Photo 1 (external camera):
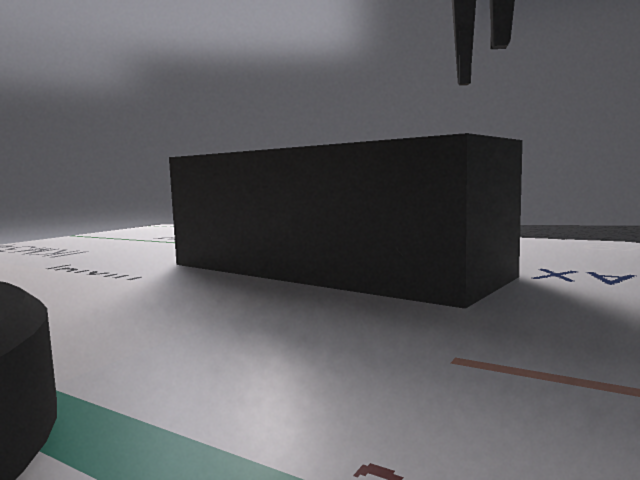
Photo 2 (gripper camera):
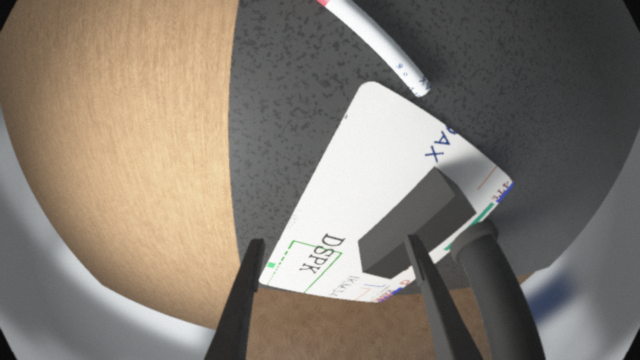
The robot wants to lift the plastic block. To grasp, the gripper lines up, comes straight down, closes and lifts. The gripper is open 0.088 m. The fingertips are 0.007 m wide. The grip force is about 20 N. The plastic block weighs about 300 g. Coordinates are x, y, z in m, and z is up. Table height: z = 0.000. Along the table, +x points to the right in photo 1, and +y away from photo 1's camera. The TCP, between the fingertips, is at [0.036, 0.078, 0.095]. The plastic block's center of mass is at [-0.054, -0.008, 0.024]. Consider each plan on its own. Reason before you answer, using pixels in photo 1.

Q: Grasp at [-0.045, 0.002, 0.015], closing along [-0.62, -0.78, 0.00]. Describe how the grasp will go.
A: Open fingertips: [273, 244] and [396, 221]
Their height above the table: 0.015 m
Way in: clear.
The fingers overlap it by 0.034 m from their tips.
Width at the pads: 0.049 m
Once gripped, the pads press on it head-on.
Weight: about 300 g
Center of mass: [325, 210], 0.001 m horizontally from the middle of where it's gripped
The pads can hold that.
Answer: It's held firmly, and lifts cleanly.

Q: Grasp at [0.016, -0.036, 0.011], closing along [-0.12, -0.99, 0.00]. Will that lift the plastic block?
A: Open fingertips: [576, 274] and [495, 233]
Their height above the table: 0.011 m
Way in: clear.
The fingers overlap it by 0.038 m from their tips.
They meet a corner or a slope.
That's too steep for friction to hold.
Answer: No

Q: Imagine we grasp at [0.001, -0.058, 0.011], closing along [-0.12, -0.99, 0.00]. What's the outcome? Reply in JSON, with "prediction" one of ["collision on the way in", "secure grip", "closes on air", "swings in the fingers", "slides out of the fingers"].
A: Open fingertips: [560, 296] and [478, 240]
Their height above the table: 0.011 m
Way in: clear.
The fingers overlap it by 0.038 m from their tips.
They meet a corner or a slope.
That's too steep for friction to hold.
Answer: {"prediction": "slides out of the fingers"}

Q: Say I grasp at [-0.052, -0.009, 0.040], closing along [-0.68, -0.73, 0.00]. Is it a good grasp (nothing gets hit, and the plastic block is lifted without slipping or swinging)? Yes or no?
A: Open fingertips: [240, 173] and [392, 170]
Their height above the table: 0.040 m
Way in: clear.
The fingers overlap it by 0.009 m from their tips.
Width at the pads: 0.050 m
Once gripped, the pads press on it about 5° from head-on.
Weight: about 300 g
Center of mass: [325, 210], 0.003 m horizontally from the middle of where it's gripped
The pads can hold that.
Answer: Yes

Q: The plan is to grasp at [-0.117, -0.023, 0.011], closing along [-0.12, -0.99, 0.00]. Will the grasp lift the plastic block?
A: Open fingertips: [93, 278] and [202, 238]
Their height above the table: 0.011 m
Way in: a finger hits the plastic block at [191, 158].
Answer: No.
